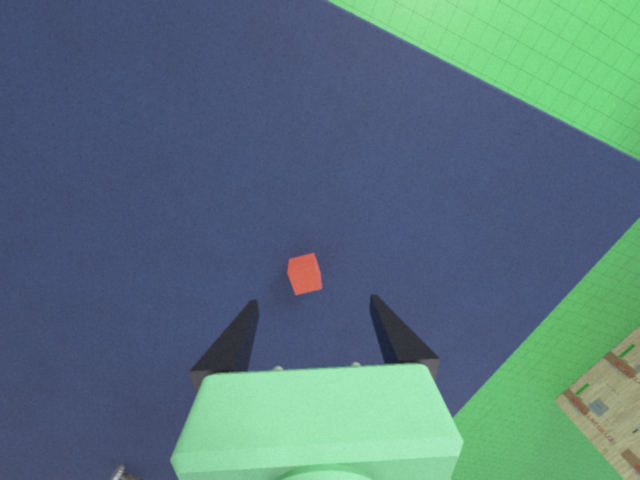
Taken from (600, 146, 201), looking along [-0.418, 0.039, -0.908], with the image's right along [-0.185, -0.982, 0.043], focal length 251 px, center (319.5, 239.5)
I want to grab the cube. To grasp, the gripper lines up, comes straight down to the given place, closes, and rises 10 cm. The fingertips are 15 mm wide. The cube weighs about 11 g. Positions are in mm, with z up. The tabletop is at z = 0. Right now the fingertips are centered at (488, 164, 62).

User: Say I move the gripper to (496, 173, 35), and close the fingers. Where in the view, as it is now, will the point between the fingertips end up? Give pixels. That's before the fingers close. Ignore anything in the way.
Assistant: (300, 276)

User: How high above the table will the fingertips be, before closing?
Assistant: 35 mm

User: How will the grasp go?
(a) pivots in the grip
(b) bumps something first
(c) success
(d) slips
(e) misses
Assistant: e

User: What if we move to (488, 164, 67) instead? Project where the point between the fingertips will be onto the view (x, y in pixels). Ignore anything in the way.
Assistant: (314, 309)

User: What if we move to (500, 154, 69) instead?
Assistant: (326, 294)
